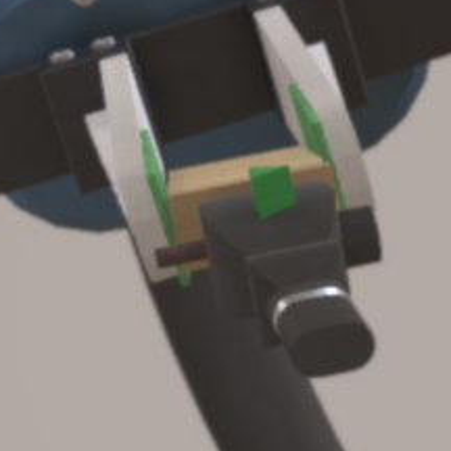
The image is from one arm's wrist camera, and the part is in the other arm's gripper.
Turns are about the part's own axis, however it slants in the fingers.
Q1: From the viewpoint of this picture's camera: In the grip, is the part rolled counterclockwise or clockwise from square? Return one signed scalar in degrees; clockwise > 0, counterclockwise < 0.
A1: 7
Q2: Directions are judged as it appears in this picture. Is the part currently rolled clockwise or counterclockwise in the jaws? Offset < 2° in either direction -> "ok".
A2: Clockwise
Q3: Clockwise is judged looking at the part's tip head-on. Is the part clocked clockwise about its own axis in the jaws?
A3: Yes
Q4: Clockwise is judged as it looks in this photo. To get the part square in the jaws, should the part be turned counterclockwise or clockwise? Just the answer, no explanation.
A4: Counterclockwise
